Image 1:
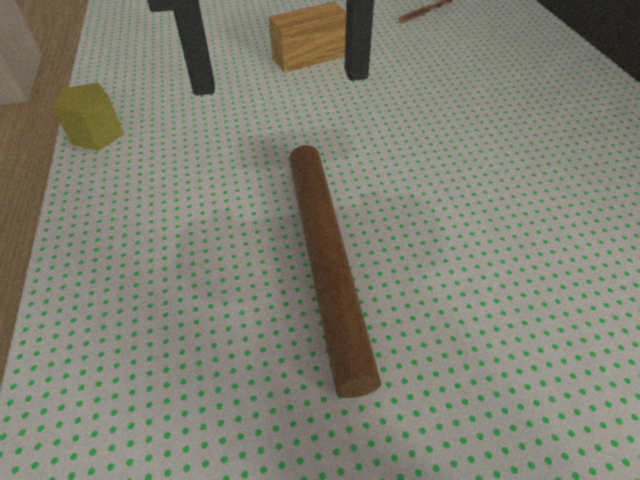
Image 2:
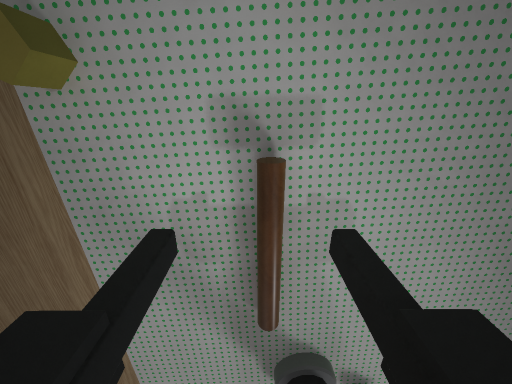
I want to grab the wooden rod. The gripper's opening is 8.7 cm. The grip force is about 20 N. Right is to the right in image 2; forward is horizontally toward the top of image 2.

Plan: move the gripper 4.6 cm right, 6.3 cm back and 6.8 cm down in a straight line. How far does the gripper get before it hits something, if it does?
All the way
